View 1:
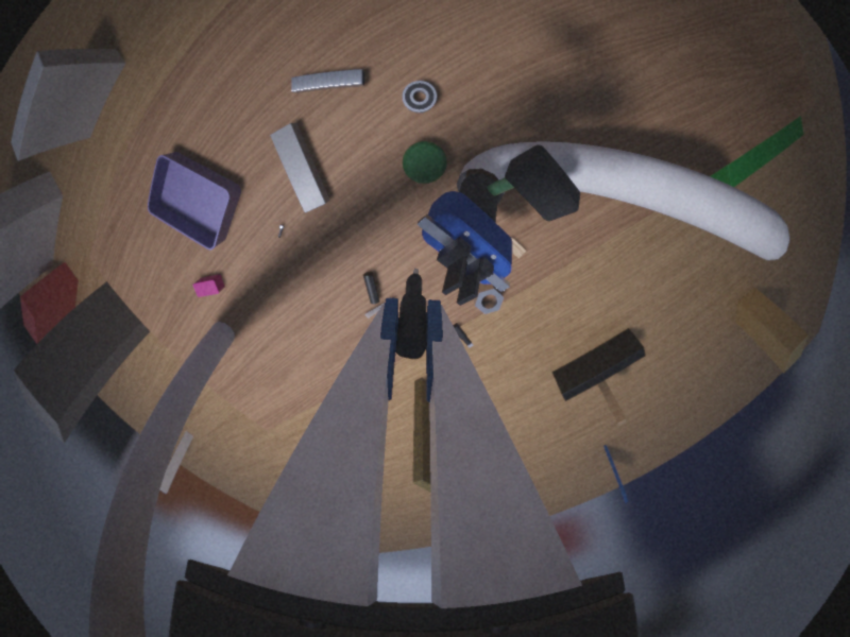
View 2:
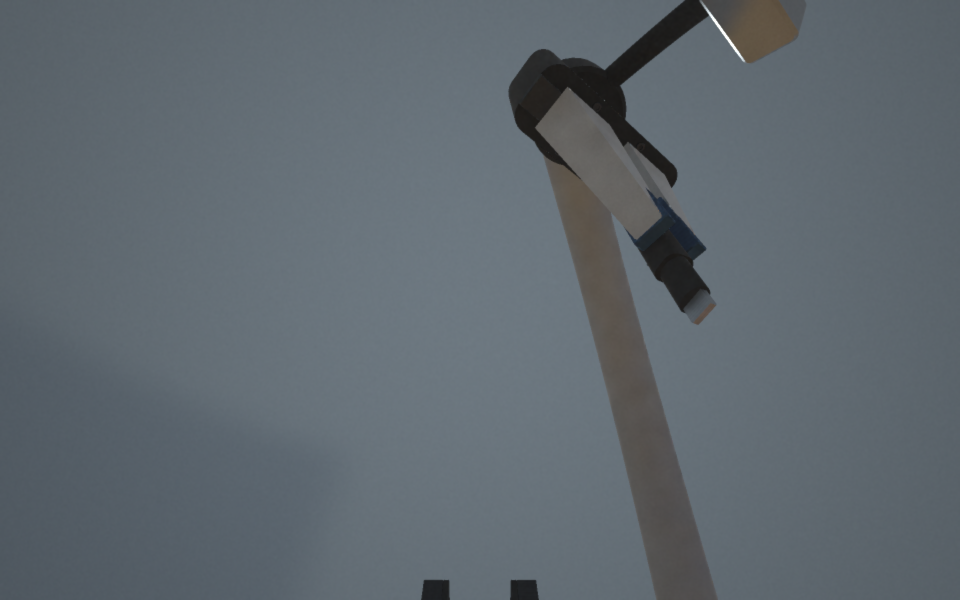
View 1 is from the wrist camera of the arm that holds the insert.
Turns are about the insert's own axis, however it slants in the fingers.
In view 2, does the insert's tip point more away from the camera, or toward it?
toward
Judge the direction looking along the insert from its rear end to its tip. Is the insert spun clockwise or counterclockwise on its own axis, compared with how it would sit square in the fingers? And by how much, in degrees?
15 degrees clockwise
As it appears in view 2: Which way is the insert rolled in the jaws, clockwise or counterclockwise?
counterclockwise
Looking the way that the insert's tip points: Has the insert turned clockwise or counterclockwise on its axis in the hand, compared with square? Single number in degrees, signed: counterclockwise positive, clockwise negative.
-15
